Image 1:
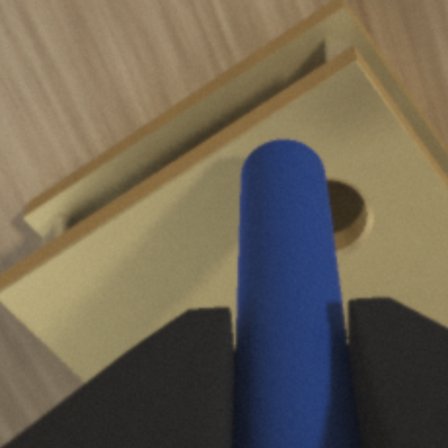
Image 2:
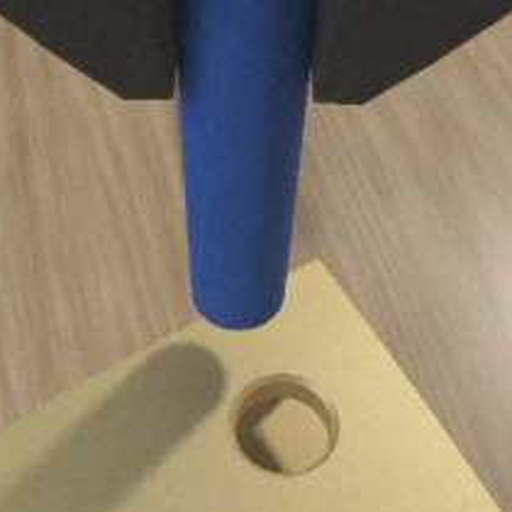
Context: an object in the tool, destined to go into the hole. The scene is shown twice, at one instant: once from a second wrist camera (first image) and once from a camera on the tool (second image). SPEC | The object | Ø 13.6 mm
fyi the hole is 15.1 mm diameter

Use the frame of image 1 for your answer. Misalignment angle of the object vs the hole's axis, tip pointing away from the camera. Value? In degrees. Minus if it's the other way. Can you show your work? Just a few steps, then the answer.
If it were straight, the object would be seen about 28° from end-on
It's seen about 27° from end-on
Its back end leans 28 - 27 = 1° nearer to the camera, so its tip points further from the camera
So: 1
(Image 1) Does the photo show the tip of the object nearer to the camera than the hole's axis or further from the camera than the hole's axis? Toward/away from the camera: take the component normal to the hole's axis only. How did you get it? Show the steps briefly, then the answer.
Image 1: tip at x=283, y=173, hole at x=326, y=219
Image 2: tip at x=238, y=295, hole at x=283, y=424
Let g be the gap along the axis, d the offset away from image 1's camera, and s the offset to the right in image 1
s ≈ -6.6 mm
In image 1 it looks -8.3 mm out along the axis: 0.51 g + 0.86 d + 0.03 s = -8.3
In image 2 it looks 17.6 mm out along the axis: 0.38 g - 0.91 d + 0.18 s = 17.6
Solving: g = 11.1 mm, d = -16.0 mm
So: Nearer
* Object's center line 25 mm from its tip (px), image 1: x=287, y=254
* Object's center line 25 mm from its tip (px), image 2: x=240, y=192
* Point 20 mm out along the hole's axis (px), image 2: x=293, y=366
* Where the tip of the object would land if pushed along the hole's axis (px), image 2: x=237, y=331
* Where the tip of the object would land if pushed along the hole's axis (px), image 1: x=281, y=142
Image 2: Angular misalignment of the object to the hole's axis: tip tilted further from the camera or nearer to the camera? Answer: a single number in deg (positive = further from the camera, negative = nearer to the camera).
-1
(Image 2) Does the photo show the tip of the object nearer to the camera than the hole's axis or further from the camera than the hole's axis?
Further
